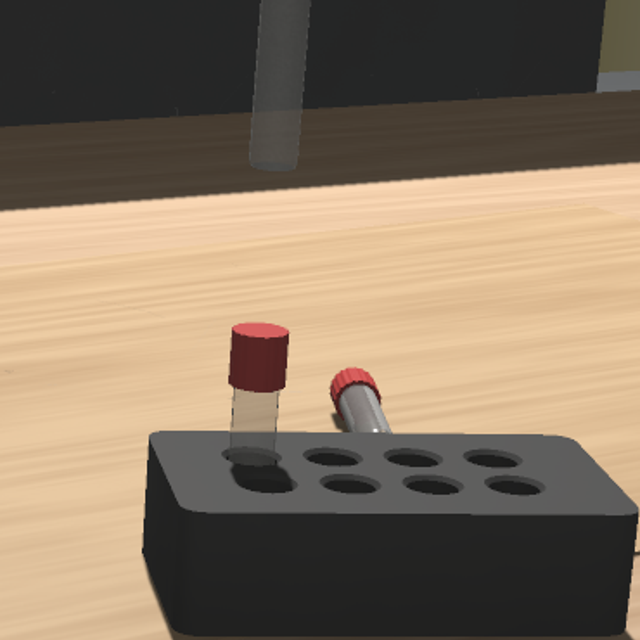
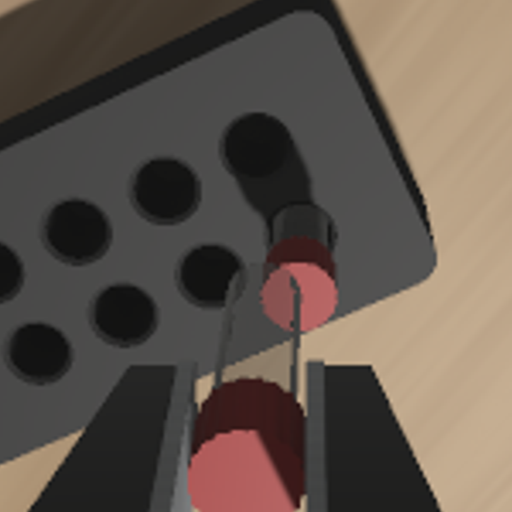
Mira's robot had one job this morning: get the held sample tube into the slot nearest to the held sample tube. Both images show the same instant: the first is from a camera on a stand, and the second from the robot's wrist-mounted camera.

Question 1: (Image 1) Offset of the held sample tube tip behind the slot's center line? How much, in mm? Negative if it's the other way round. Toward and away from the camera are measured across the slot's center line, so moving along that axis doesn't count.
0.2
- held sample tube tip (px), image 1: (272, 166)
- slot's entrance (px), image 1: (266, 483)
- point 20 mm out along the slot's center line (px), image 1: (274, 378)
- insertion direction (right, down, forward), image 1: [-0.06, 0.96, 0.29]
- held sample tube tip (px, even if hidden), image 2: (264, 293)
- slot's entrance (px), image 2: (256, 148)
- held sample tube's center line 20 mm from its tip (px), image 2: (257, 367)
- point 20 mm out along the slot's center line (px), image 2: (251, 190)
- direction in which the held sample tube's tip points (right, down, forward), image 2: [0.01, -0.40, 0.92]
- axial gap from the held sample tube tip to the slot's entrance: 58.8 mm
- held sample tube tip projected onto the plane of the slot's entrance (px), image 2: (275, 145)
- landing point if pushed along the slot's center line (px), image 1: (250, 481)
